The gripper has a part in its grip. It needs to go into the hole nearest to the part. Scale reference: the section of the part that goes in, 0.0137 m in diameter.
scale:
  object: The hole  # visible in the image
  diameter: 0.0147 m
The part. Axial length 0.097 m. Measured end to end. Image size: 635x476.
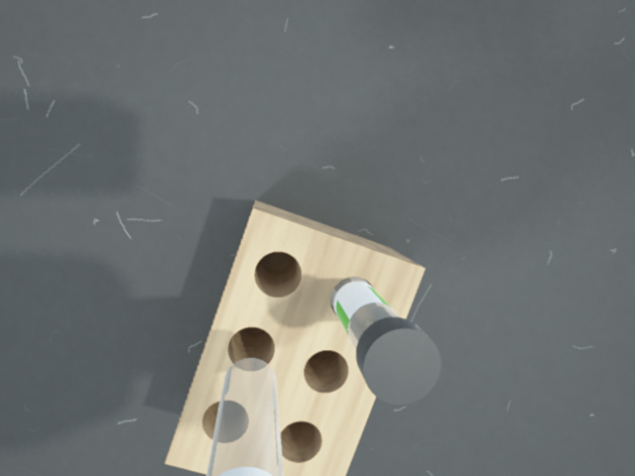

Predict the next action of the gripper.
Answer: It's lined up and straight, so slide it straight in.
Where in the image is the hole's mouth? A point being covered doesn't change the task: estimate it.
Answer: (251, 349)
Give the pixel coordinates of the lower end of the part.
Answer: (250, 381)
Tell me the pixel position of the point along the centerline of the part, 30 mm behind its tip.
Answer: (246, 445)
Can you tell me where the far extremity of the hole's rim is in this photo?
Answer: (250, 371)
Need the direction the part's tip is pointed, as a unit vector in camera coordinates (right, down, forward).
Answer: [-0.12, -0.13, 0.98]
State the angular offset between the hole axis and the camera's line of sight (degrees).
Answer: 21 degrees
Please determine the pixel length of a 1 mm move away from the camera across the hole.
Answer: 3.1
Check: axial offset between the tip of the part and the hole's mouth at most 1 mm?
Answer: No
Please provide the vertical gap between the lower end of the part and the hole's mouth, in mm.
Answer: 24 mm
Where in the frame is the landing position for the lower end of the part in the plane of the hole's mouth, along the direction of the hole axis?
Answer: (252, 348)
